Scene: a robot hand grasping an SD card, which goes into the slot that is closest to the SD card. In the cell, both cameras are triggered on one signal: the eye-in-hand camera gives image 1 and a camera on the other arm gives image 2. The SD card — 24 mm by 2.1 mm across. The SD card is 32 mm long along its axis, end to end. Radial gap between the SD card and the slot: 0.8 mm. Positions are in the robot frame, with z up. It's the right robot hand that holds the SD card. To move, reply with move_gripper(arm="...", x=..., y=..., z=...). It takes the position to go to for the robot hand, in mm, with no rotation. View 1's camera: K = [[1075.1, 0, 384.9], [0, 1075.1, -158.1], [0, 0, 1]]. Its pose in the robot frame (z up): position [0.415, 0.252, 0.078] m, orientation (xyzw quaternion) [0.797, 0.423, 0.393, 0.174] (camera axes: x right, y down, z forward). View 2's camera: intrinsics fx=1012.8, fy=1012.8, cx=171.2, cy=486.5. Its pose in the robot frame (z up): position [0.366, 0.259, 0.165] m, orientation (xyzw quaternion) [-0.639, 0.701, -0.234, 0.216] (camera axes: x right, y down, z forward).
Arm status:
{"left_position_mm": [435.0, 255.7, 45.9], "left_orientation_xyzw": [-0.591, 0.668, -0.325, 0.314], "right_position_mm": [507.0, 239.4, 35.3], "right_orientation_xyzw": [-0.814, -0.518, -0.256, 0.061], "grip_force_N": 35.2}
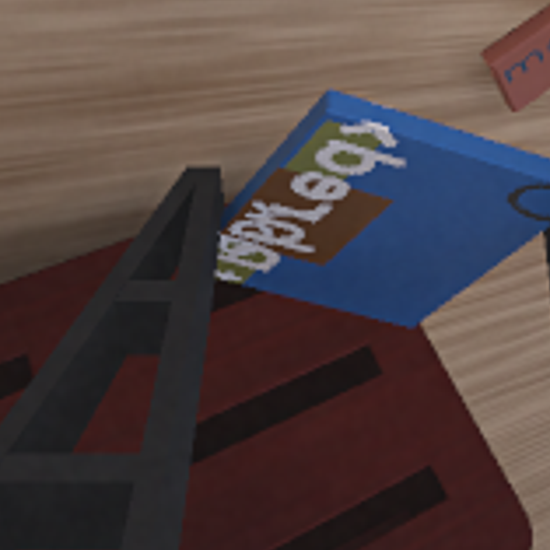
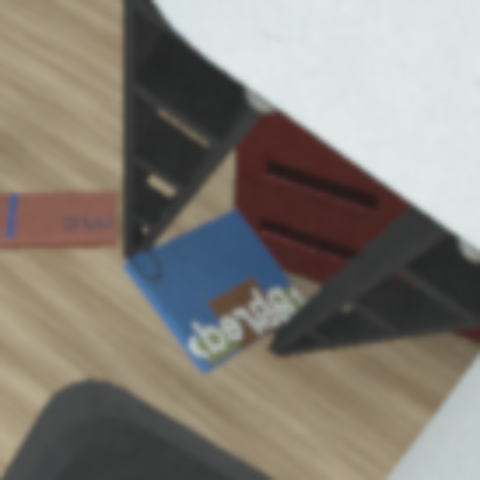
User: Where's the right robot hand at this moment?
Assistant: [507.0, 239.4, 35.3]

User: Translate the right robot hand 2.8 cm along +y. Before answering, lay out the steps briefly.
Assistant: Now at [507.0, 239.4, 35.3]
Move by [0.0, 28.0, 0.0]
x: 507.0 + 0.0 = 507.0
y: 239.4 + 28.0 = 267.4
z: 35.3 + 0.0 = 35.3
=> move_gripper(arm="right", x=507.0, y=267.4, z=35.3)

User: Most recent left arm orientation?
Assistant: [-0.591, 0.668, -0.325, 0.314]
